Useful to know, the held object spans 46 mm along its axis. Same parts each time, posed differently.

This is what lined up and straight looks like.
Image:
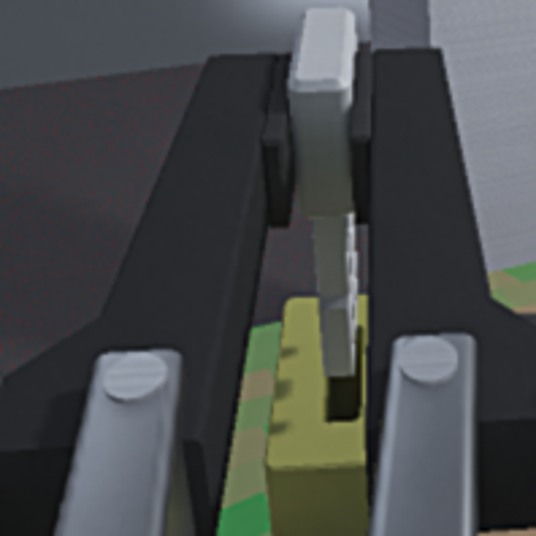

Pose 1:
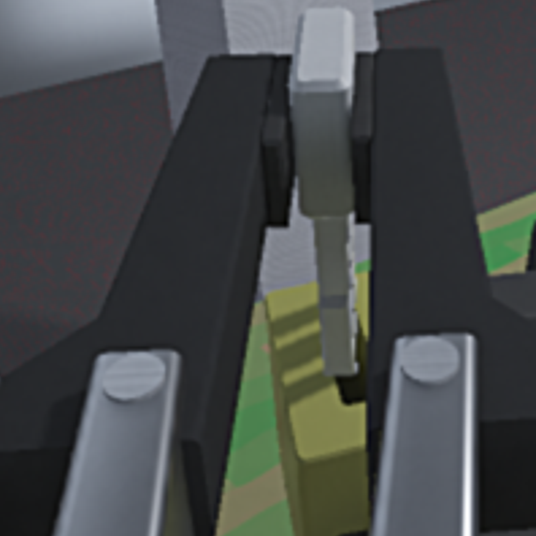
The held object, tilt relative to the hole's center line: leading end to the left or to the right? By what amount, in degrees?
0°
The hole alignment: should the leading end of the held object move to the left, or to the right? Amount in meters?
0.0009 m right
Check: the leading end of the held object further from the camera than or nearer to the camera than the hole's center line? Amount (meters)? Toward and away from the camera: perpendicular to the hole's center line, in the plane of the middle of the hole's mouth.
0.0037 m further
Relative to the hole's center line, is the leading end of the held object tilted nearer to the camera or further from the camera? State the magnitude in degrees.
0°

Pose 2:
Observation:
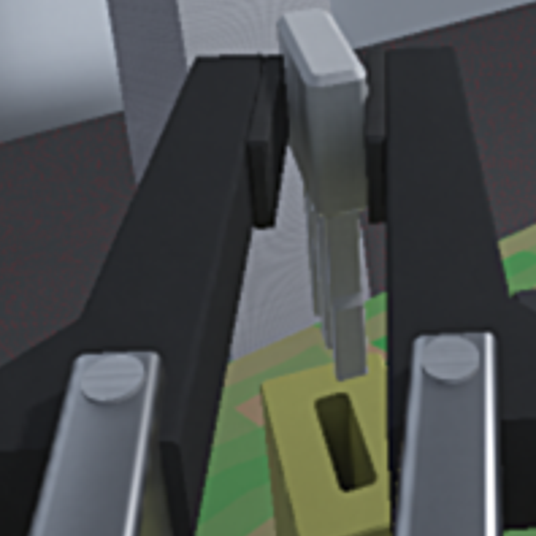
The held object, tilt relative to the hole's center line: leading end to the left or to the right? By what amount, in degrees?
0°
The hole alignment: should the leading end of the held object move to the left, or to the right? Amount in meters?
0.0003 m left
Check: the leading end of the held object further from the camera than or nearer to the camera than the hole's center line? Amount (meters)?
0.0001 m further
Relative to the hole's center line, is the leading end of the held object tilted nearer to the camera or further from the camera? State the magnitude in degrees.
0°

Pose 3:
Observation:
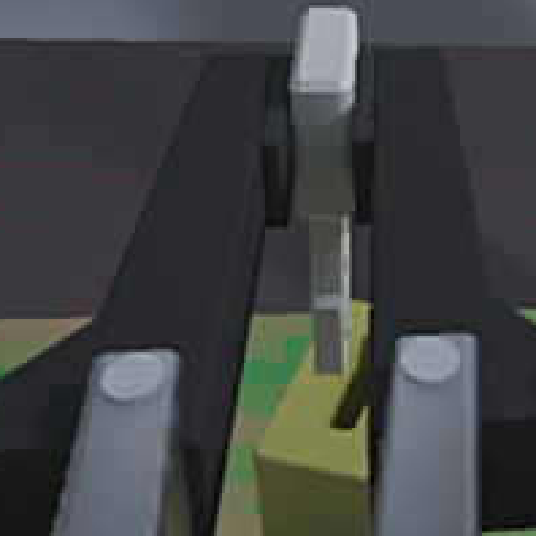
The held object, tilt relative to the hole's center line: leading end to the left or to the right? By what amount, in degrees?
2° left
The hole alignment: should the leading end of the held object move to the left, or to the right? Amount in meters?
0.0031 m right
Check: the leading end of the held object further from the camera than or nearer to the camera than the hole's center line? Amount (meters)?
0.0024 m nearer
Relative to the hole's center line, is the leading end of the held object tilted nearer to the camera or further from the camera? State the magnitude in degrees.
1° further

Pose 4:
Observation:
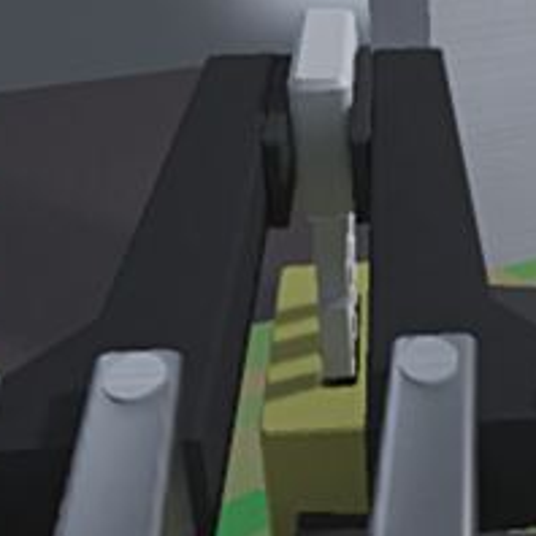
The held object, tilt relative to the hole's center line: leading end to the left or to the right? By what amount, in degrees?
0°
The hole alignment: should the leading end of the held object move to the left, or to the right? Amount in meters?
0.0000 m
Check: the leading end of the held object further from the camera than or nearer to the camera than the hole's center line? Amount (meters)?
0.0002 m further
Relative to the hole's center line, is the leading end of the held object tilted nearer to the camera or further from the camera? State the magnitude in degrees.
0°

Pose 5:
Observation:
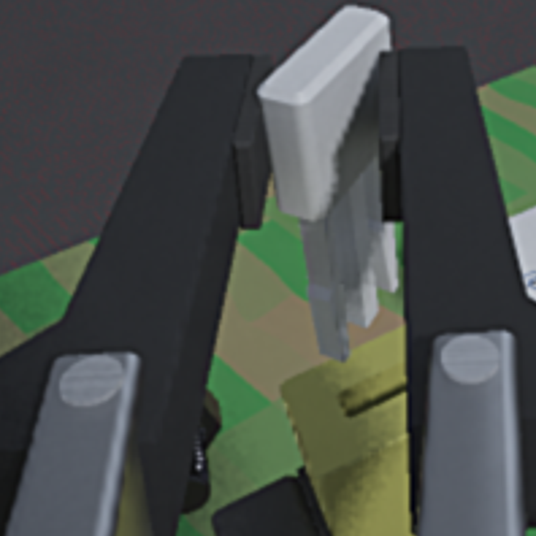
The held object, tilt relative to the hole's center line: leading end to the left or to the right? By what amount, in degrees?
5° left
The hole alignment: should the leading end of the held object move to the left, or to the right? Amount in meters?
0.0034 m right
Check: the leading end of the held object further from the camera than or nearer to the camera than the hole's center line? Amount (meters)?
0.0021 m further
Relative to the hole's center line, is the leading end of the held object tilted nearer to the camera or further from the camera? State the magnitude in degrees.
3° further

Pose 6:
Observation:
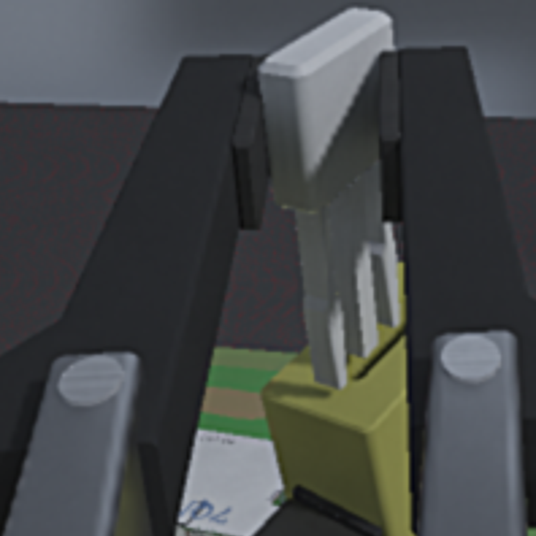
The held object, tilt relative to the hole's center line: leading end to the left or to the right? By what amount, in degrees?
5° left
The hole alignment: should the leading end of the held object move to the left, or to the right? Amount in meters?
0.0038 m right
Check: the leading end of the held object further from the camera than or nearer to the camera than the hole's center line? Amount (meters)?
0.0039 m nearer
